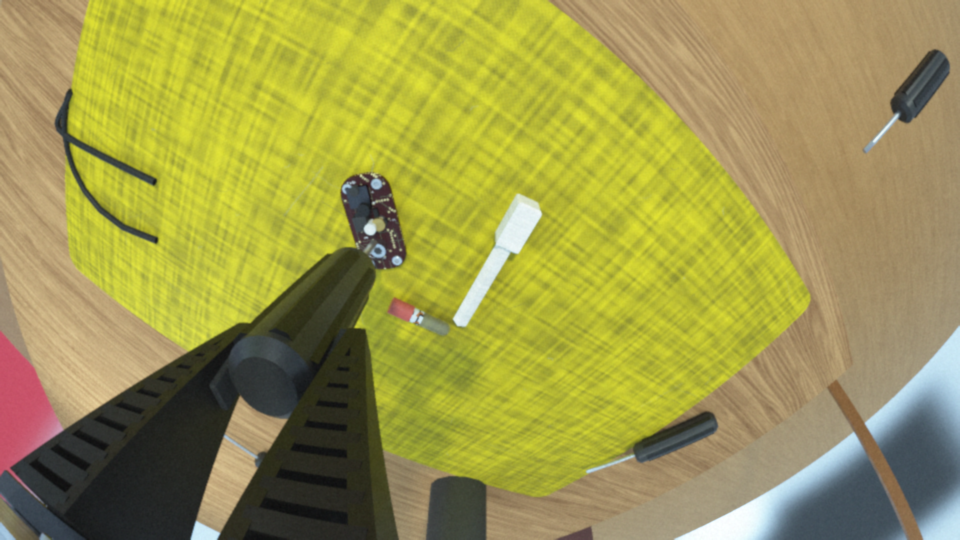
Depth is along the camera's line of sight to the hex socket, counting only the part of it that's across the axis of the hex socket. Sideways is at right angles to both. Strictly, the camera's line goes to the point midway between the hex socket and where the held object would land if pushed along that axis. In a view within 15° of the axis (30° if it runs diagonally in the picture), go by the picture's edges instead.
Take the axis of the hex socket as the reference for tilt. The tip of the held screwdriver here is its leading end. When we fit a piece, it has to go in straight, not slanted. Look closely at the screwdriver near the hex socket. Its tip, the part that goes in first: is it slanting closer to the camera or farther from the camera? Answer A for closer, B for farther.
B
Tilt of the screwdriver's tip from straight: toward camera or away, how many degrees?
Away, 17°
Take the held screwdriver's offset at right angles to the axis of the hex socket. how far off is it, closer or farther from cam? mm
closer, 3.8 mm
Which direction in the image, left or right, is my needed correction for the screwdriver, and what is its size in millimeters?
Right, 3.4 mm
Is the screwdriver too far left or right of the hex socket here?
left
